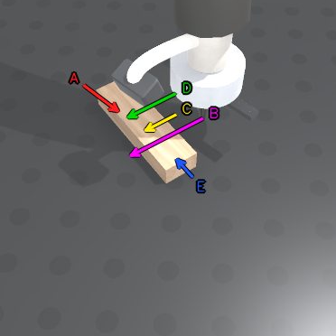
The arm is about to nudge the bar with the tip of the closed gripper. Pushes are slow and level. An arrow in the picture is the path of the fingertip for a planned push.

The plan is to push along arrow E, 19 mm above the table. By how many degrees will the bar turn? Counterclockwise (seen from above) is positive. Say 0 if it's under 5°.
0
